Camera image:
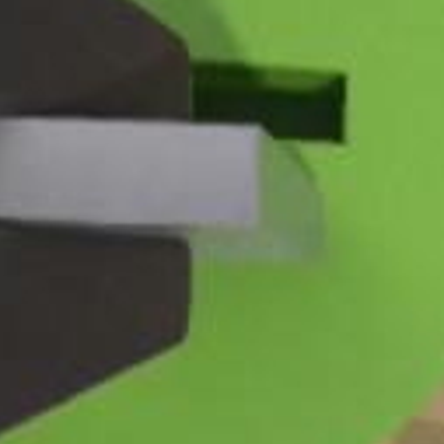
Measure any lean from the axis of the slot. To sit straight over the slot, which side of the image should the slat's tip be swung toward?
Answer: Left
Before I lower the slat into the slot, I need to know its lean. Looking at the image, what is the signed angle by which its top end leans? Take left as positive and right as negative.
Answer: 2°
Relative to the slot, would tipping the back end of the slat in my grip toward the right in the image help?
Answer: Yes
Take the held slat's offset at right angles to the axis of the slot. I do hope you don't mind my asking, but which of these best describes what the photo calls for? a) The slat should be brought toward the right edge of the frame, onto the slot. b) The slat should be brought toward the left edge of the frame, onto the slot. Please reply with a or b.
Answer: a
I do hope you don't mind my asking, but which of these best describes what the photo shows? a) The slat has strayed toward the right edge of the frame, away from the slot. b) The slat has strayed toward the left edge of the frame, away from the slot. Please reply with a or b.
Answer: b
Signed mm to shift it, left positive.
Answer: -1.3 mm
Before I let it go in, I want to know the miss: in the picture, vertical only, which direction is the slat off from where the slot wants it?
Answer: Down
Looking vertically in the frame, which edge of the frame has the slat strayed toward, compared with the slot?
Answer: The bottom edge
